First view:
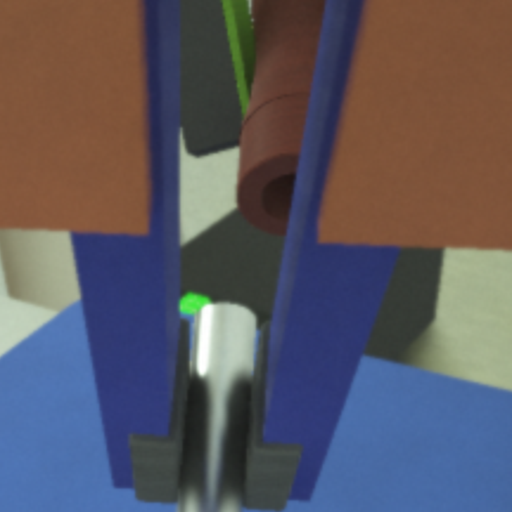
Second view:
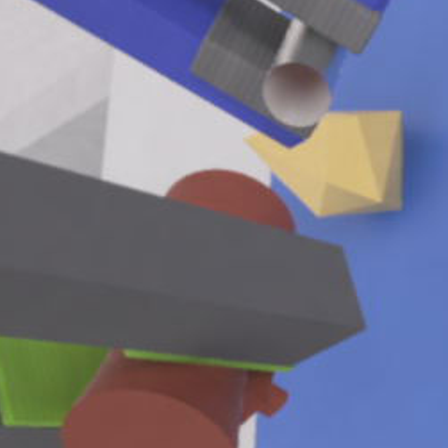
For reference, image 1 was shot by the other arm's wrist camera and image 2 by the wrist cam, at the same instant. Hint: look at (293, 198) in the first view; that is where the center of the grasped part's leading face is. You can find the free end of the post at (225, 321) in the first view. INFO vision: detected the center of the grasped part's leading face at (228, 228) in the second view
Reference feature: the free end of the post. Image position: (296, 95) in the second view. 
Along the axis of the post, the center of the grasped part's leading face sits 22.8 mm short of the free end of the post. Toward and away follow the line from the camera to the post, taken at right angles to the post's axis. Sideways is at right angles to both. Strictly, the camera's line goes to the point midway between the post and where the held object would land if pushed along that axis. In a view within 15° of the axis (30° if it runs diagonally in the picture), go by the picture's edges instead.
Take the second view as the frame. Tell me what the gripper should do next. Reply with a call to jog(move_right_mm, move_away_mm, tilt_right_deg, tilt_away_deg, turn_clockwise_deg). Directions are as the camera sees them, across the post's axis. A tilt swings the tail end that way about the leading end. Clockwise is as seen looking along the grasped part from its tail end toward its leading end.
jog(1.5, -9.1, -2, -1, 0)
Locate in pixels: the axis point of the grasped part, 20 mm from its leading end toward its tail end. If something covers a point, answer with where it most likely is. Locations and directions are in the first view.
(299, 100)
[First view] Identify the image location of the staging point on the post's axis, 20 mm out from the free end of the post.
(234, 212)
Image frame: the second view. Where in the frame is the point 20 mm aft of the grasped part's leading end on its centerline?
(194, 326)
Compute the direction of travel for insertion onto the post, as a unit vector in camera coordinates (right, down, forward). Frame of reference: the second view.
[0.16, -0.70, 0.69]
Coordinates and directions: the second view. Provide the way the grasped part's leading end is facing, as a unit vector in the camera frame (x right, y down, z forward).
[0.12, -0.72, 0.68]
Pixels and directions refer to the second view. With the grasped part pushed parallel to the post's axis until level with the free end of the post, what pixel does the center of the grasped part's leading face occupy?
(265, 141)
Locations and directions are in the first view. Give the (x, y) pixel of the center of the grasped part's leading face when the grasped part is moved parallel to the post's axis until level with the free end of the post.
(284, 322)
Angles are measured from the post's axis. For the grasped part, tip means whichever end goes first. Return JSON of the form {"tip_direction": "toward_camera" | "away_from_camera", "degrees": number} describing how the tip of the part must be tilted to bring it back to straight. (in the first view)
{"tip_direction": "away_from_camera", "degrees": 2}
